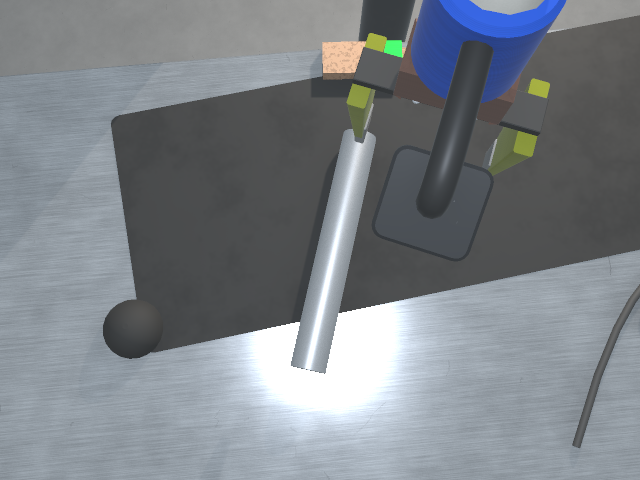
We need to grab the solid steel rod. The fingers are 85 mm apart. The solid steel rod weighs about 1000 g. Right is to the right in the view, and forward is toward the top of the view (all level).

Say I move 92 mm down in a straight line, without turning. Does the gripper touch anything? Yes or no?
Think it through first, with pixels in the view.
Path of the gripper's tip: [424, 148] to [406, 187]
Height above the table: 102 mm to 10 mm
After 74 mm, a finger hits the solid steel rod at [353, 161].
Answer: Yes
